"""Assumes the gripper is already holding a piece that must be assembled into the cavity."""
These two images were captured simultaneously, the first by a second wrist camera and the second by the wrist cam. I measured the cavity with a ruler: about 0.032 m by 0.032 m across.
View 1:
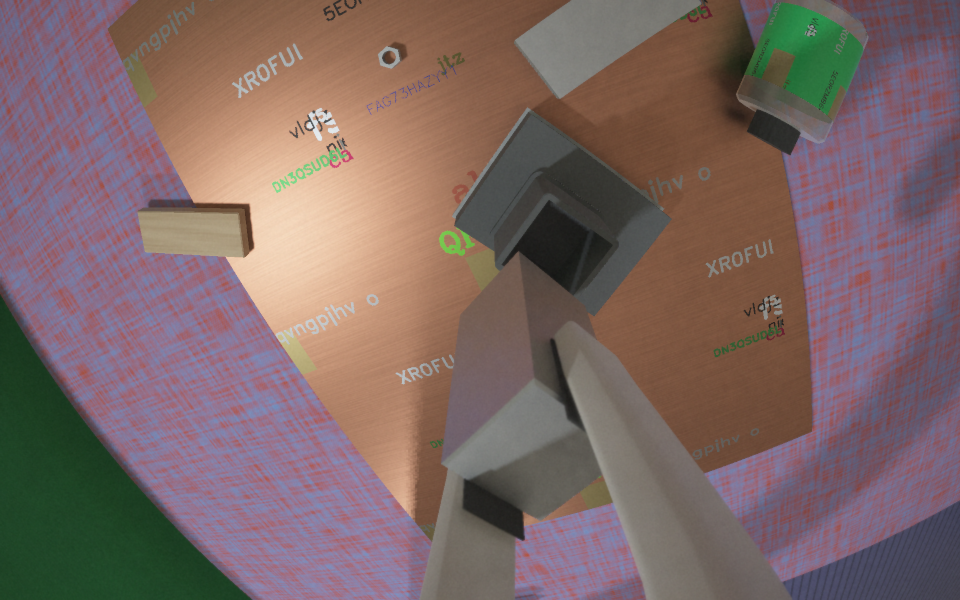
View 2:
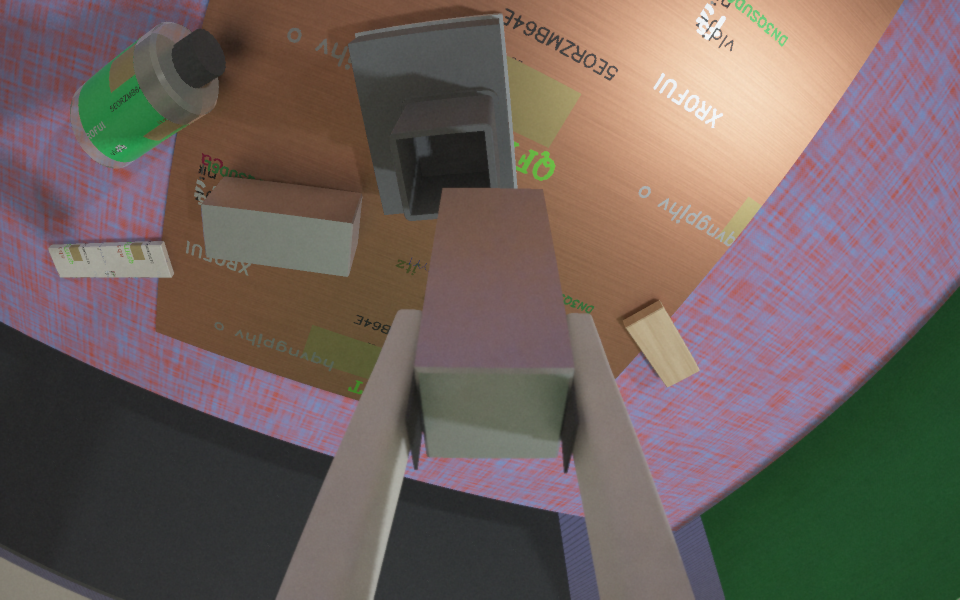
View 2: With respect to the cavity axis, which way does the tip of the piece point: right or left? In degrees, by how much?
1 degree left
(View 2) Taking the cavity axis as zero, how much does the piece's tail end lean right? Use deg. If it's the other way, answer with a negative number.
1
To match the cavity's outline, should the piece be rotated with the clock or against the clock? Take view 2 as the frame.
against
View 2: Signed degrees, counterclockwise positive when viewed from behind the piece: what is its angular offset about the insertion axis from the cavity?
-6
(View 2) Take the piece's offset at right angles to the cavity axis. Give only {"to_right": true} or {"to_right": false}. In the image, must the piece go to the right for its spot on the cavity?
{"to_right": false}
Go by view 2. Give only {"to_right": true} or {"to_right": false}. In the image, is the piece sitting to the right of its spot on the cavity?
{"to_right": true}
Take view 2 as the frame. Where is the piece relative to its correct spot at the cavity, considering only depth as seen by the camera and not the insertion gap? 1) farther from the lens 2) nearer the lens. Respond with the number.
1
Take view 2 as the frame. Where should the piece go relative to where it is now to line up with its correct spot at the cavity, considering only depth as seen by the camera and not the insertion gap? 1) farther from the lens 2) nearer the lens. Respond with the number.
2
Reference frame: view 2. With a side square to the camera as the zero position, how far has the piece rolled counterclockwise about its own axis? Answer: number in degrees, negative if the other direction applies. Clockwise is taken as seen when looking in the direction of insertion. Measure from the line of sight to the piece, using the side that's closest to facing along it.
-1
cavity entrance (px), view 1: (557, 254)
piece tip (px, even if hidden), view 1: (522, 309)
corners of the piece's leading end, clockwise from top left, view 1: (518, 253), (581, 304), (525, 359), (463, 313)
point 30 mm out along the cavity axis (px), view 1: (568, 283)
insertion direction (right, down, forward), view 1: [0.00, -0.41, 0.91]
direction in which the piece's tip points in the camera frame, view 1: [0.02, -0.42, 0.91]
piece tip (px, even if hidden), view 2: (492, 229)
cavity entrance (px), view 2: (445, 174)
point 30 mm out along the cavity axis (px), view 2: (436, 214)
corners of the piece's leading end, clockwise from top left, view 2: (445, 189), (539, 190), (534, 266), (448, 266)
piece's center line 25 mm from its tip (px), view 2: (492, 275)
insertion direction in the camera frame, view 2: [0.03, -0.63, 0.77]
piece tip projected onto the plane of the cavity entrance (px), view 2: (493, 188)
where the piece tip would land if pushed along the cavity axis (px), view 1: (517, 278)
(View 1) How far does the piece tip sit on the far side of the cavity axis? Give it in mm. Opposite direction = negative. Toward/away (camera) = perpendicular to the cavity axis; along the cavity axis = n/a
5
